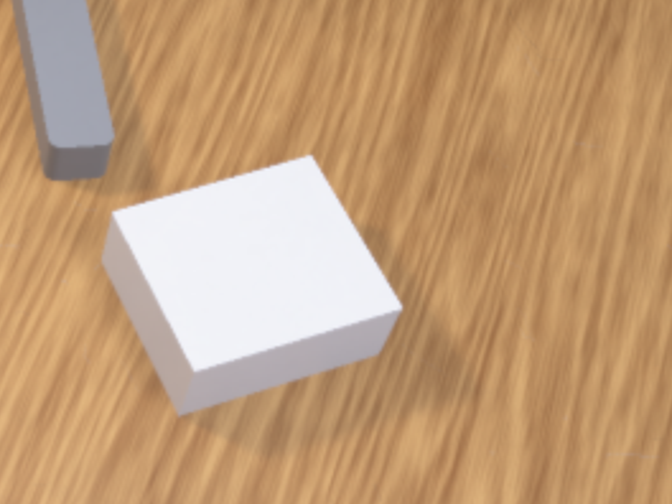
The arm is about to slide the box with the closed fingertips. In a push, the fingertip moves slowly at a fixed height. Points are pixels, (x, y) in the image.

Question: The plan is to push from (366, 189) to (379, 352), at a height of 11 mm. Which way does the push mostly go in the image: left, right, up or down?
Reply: down

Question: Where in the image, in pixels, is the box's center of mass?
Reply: (246, 283)

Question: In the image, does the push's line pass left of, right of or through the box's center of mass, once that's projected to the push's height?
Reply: Right of it

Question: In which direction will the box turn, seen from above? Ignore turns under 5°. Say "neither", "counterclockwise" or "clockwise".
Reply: clockwise
